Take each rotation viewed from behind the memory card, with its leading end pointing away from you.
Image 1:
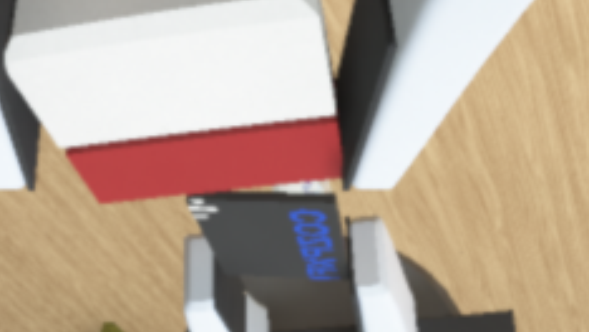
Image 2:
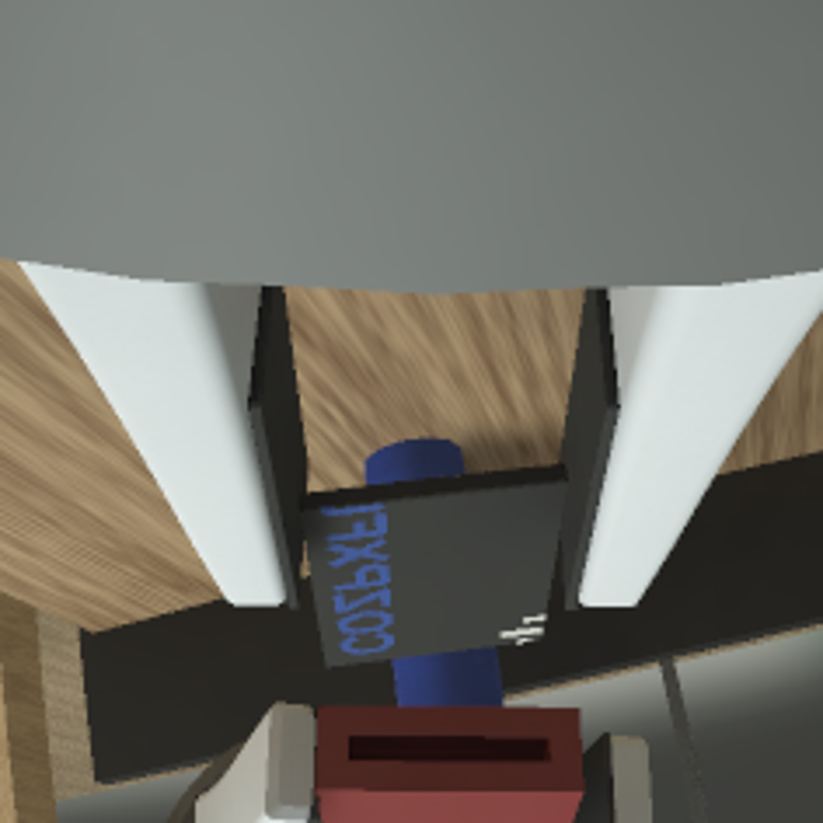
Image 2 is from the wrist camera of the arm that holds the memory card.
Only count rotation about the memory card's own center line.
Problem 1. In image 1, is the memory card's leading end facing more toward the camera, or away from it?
toward
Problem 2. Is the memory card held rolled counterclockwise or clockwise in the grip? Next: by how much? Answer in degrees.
counterclockwise, 8°
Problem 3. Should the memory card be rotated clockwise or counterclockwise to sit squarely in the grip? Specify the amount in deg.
clockwise, 8°
